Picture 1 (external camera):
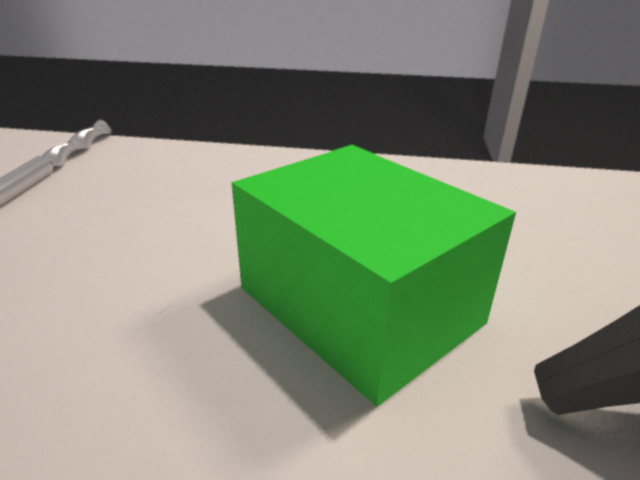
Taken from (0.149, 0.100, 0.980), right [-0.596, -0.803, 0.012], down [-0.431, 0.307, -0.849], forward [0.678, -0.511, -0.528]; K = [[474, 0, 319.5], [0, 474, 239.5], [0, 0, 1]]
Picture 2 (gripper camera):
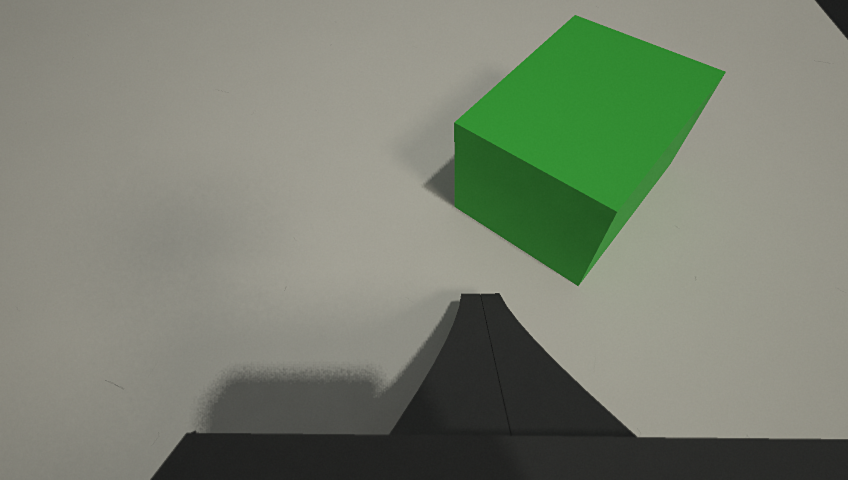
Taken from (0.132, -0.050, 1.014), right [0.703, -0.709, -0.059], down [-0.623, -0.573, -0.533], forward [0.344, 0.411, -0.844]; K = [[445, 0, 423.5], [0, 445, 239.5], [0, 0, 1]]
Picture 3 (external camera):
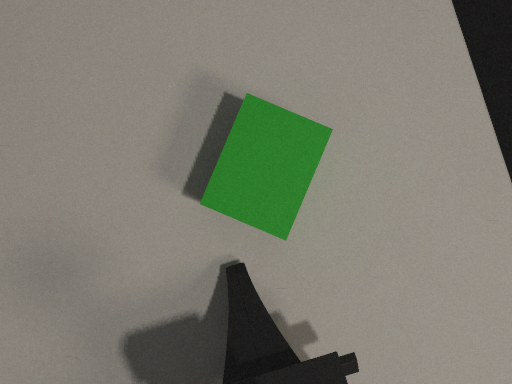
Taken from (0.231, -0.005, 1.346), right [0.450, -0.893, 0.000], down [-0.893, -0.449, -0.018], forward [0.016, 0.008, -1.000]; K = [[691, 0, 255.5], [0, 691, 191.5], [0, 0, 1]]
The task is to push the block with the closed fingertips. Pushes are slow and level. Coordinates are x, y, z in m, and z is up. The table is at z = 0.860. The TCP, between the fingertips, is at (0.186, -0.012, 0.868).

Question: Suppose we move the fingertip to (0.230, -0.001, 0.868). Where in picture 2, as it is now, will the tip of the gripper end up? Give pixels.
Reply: (533, 209)

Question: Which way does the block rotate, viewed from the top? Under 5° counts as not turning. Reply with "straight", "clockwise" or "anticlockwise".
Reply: straight

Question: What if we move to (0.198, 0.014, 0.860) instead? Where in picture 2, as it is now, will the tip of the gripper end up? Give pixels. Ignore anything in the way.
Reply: (450, 250)

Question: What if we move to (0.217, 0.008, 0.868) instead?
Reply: (494, 216)

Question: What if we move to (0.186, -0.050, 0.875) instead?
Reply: (577, 372)

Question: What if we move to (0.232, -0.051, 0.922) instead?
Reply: (732, 188)

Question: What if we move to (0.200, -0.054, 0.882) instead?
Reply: (621, 340)
